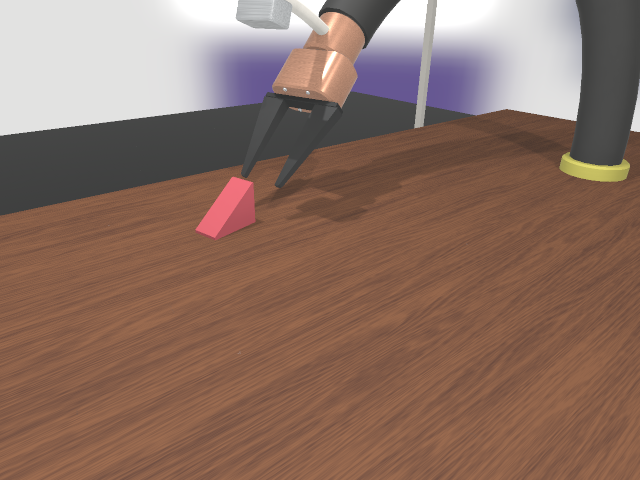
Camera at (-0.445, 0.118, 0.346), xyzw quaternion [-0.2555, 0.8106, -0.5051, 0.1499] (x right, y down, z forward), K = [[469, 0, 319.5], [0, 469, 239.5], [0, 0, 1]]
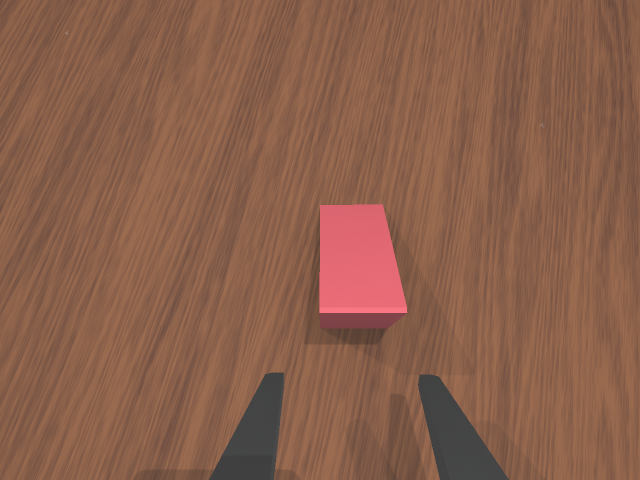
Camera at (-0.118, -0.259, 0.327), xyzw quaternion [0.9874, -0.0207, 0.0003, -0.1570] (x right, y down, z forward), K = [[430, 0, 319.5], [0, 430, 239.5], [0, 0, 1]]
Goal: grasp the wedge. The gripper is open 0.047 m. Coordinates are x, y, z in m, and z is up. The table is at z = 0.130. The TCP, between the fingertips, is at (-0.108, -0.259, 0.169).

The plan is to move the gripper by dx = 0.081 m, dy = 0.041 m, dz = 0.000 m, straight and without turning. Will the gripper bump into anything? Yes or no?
Yes

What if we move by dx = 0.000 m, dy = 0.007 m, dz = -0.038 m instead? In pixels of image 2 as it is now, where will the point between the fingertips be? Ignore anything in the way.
(344, 363)
